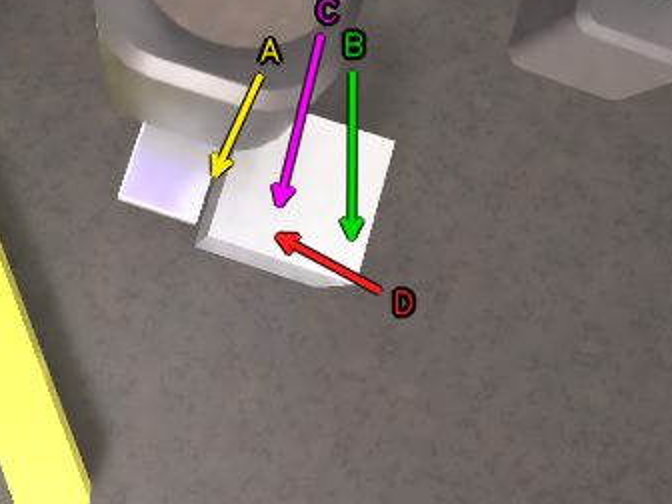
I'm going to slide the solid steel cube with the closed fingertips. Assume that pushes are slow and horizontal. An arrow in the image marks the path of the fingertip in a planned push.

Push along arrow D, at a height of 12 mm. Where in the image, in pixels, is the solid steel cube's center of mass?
(286, 198)

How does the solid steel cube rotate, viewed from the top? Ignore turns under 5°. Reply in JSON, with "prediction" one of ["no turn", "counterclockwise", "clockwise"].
{"prediction": "clockwise"}
